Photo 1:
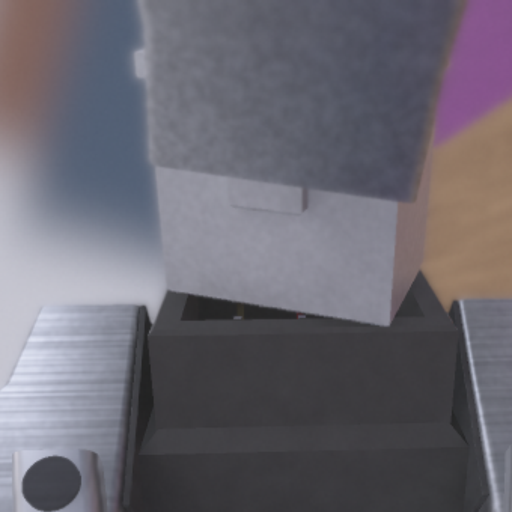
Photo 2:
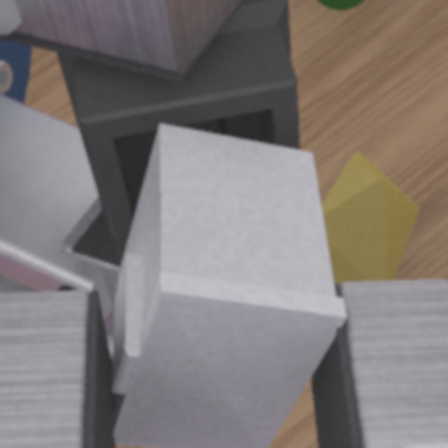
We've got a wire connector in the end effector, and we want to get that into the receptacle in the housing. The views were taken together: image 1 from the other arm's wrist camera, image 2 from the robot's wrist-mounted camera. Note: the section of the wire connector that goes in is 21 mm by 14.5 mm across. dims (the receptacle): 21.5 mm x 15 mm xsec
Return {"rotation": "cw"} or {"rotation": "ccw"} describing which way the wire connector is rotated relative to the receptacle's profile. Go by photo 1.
{"rotation": "cw"}
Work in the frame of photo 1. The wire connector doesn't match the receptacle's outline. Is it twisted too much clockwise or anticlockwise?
clockwise
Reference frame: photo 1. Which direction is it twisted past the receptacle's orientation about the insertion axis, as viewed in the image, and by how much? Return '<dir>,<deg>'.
clockwise,21
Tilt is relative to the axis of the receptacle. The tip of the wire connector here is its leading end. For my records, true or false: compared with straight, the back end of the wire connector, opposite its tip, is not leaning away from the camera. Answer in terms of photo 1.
True
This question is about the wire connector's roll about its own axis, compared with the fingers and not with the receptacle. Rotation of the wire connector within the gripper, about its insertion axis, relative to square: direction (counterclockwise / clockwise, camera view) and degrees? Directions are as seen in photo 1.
clockwise, 15°
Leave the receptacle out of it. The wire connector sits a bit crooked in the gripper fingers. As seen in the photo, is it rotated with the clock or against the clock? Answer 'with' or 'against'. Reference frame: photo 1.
with
